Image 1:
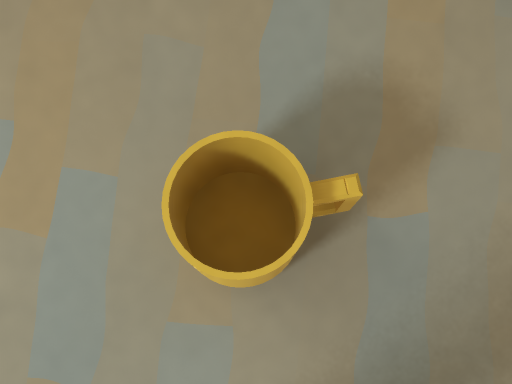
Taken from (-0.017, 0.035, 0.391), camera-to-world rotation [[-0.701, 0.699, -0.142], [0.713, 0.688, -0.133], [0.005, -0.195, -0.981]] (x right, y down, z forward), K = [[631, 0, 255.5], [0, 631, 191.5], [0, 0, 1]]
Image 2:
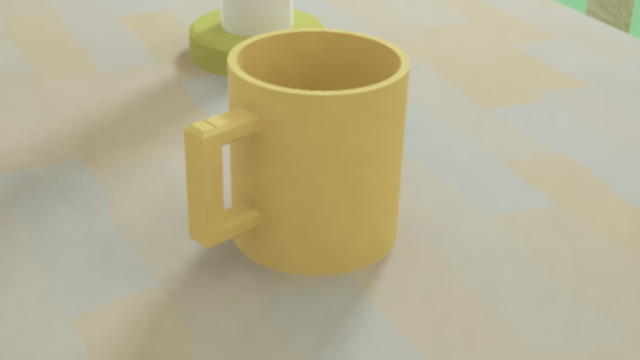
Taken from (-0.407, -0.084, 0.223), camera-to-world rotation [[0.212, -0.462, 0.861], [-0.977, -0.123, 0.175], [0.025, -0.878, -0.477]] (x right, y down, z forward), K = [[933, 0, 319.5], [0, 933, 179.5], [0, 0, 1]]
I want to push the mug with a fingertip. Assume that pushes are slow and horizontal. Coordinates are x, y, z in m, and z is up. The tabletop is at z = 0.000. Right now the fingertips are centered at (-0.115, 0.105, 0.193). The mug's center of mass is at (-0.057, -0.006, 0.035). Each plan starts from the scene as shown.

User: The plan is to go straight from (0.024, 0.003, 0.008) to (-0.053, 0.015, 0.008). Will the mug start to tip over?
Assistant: No

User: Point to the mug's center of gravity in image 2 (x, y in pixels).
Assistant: (306, 164)

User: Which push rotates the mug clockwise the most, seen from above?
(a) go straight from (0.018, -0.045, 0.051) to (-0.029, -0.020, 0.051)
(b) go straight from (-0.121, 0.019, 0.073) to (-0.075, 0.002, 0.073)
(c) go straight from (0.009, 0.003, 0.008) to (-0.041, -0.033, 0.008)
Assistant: (c)

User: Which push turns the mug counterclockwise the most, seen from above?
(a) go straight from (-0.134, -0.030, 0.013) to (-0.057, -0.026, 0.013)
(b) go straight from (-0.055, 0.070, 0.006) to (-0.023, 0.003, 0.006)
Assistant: (a)
